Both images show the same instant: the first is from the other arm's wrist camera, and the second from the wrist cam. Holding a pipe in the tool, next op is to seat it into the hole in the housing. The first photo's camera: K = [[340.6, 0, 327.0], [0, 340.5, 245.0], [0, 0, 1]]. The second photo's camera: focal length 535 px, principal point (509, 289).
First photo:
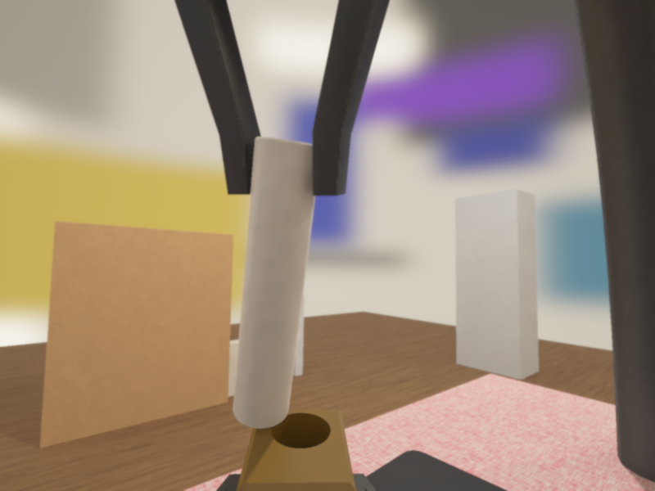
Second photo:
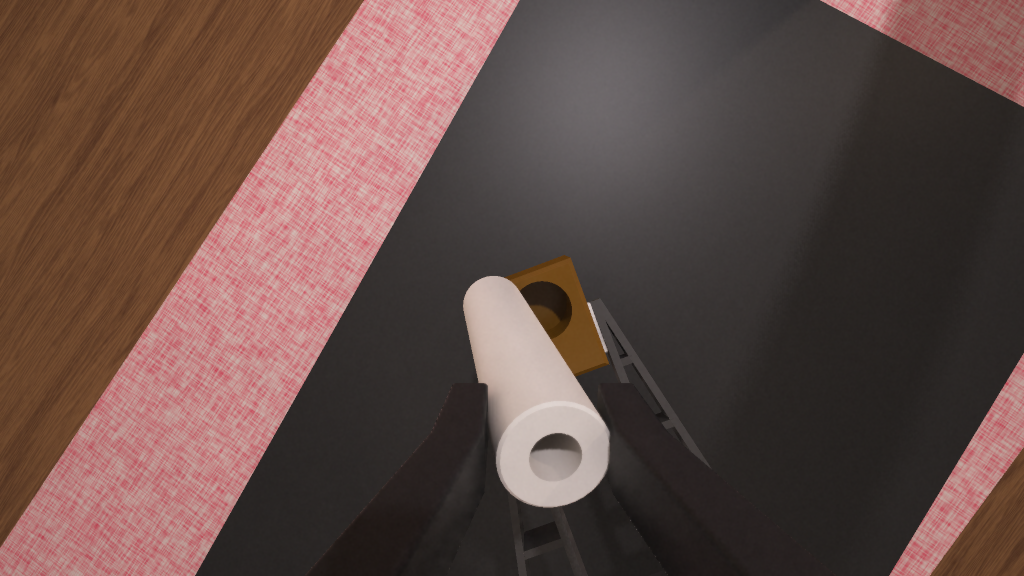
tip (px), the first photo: (261, 407)
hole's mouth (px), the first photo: (300, 429)
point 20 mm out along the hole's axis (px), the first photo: (302, 381)
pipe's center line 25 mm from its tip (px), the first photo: (266, 356)
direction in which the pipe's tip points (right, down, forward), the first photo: [-0.13, 0.96, 0.23]
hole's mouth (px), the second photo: (542, 311)
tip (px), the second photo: (492, 304)
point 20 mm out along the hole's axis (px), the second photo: (545, 319)
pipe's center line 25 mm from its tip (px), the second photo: (500, 324)
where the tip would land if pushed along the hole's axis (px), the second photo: (493, 303)
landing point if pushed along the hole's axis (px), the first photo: (261, 415)
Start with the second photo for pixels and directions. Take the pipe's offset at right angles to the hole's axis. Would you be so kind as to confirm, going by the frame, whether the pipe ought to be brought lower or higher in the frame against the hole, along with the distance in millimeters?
Lower, 3 mm
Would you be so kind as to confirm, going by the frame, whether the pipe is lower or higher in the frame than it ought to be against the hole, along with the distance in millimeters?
Higher, 3 mm
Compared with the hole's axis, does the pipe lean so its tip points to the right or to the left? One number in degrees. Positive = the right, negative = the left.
-8
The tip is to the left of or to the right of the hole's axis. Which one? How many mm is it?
20 mm left
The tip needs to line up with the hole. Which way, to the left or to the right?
right
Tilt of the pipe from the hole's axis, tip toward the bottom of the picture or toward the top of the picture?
up
